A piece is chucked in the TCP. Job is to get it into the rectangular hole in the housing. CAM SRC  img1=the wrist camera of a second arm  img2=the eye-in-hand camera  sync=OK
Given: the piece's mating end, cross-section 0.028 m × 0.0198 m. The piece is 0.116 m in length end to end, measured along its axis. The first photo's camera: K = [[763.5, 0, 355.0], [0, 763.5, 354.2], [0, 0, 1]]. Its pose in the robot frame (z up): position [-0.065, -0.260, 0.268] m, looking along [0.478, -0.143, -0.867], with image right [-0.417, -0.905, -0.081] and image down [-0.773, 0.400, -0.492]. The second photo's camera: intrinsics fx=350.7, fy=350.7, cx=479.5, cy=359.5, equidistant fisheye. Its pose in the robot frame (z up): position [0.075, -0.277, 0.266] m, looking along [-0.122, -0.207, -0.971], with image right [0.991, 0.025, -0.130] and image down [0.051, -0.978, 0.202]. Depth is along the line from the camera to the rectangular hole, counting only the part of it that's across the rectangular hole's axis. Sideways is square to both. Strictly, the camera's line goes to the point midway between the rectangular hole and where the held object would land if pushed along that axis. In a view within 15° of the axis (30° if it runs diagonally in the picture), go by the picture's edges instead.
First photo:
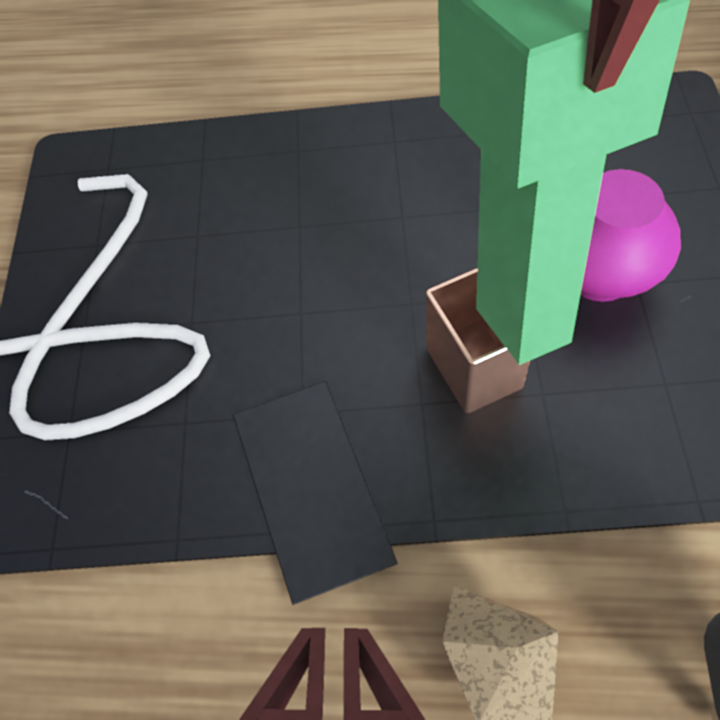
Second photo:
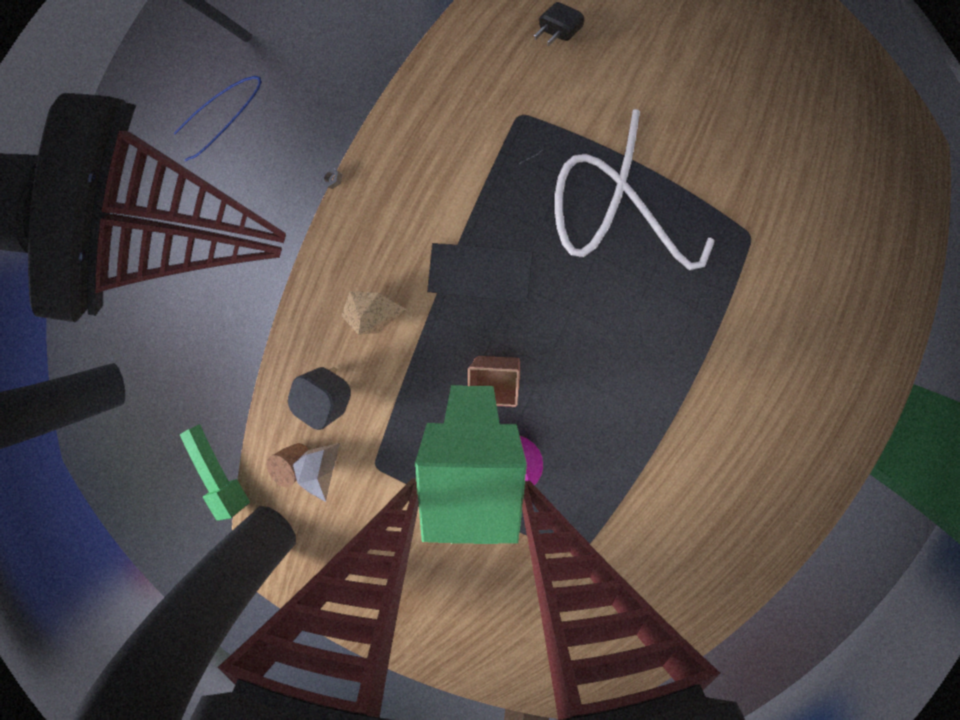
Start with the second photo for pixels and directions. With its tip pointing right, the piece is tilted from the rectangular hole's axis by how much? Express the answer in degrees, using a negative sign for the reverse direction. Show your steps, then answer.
Tip at (472, 399)
50 mm back along its center line: (471, 432)
If it were straight, that would be at (458, 428)
The difference has a component of 14.0 px right
At about 1.85 px/mm, that's 14.0 / 1.85 = 7.6 mm
Its back end leans asin(7.6 / 50) = 9° that way, so its tip points left
=> -9
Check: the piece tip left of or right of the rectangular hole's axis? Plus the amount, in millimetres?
left, 9.6 mm
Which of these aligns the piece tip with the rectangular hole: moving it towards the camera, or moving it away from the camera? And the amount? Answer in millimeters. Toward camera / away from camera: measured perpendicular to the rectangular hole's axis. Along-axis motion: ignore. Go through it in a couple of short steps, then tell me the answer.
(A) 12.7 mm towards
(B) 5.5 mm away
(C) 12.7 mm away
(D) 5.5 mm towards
The second photo: tip at (472, 399), rectangular hole at (492, 387)
The first photo: tip at (522, 325), rectangular hole at (480, 311)
Let g be the gap along the axis, d the offset away from the second photo's camera, and s the offset to the right in the second photo
s ≈ -9.6 mm
In the second photo it looks 12.5 mm out along the axis: 0.29 g + 0.95 d + 0.07 s = 12.5
In the first photo it looks -3.0 mm out along the axis: 0.54 g + 0.21 d + 0.81 s = -3.0
Solving: g = 3.9 mm, d = 12.7 mm
=> A
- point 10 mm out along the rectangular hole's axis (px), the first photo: (482, 295)
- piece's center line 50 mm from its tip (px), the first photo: (534, 213)
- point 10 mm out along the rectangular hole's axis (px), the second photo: (491, 391)
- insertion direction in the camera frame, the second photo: [0.13, -0.20, 0.97]
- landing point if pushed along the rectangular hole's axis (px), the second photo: (472, 398)
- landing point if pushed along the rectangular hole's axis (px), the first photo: (521, 331)
